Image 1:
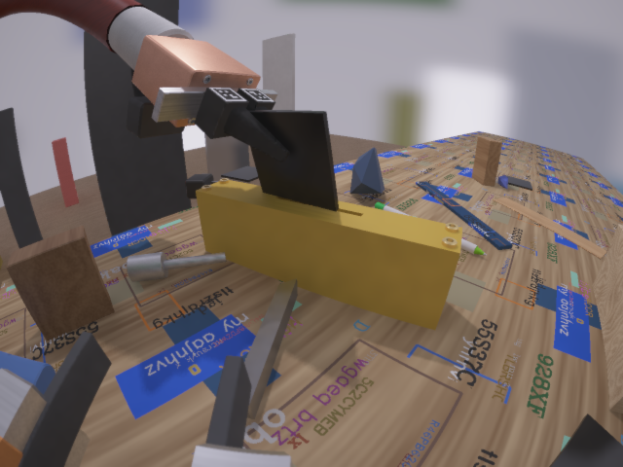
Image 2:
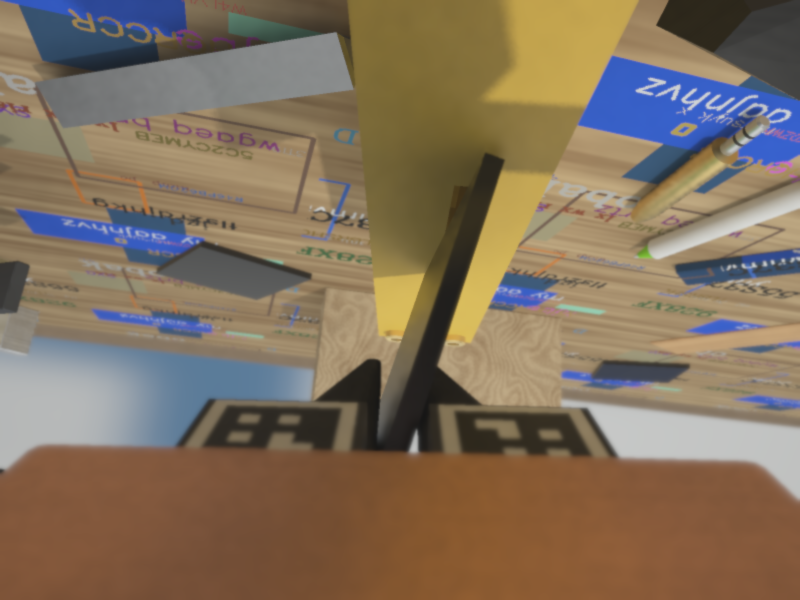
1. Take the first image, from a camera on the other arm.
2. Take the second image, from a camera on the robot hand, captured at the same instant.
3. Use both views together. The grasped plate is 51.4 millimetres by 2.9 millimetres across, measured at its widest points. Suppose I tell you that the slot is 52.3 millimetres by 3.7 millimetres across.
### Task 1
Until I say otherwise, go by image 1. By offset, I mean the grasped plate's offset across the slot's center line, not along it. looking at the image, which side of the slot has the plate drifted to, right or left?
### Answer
left

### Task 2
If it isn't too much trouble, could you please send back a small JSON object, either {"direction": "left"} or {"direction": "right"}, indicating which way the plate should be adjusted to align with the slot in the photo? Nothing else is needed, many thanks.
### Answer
{"direction": "right"}

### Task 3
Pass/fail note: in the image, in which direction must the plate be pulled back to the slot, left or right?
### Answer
Right

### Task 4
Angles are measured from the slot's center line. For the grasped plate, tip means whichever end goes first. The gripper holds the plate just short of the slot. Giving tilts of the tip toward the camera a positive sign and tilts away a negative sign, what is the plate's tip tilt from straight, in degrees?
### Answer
-11°

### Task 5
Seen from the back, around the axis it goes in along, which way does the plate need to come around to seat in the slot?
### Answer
Counterclockwise

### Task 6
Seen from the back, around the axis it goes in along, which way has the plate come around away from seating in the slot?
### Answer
Clockwise

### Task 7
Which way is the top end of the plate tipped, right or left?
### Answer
It's tipped left.

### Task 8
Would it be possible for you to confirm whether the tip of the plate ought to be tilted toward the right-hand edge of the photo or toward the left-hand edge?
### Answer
It ought to be tilted toward the left-hand edge.

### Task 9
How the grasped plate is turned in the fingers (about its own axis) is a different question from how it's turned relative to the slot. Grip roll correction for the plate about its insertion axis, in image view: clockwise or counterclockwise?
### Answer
counterclockwise

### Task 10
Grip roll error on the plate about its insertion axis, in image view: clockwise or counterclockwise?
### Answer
clockwise

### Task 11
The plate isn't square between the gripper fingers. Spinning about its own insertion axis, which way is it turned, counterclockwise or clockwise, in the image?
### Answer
clockwise

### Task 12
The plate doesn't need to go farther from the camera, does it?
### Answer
No, it doesn't.

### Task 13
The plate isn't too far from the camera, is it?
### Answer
Yes, it is.

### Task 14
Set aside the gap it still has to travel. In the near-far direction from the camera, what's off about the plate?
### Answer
It's too far from the camera.
